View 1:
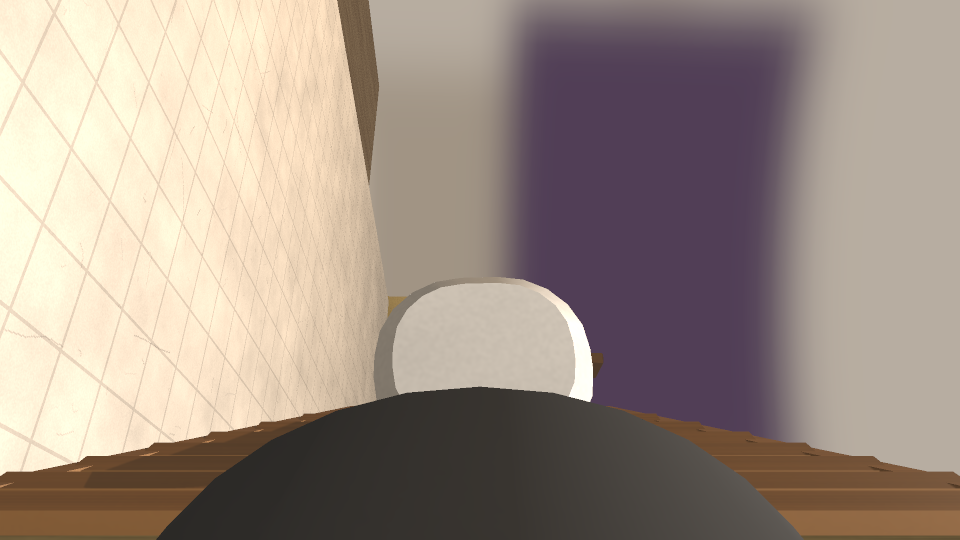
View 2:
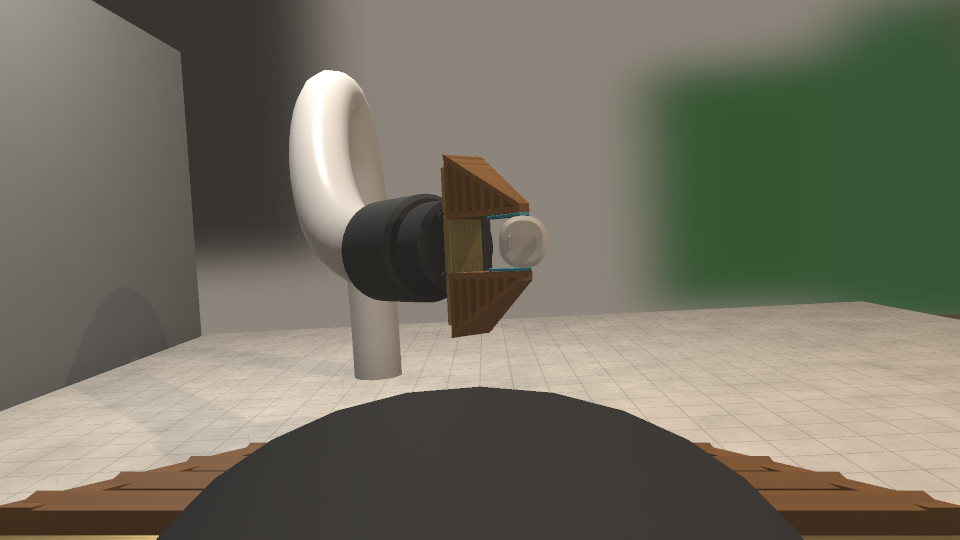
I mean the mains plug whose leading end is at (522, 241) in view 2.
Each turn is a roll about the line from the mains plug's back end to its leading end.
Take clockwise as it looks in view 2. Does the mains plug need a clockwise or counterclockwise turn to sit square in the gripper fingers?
Counterclockwise

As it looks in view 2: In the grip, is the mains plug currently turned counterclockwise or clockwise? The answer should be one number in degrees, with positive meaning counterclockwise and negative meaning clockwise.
-2.4
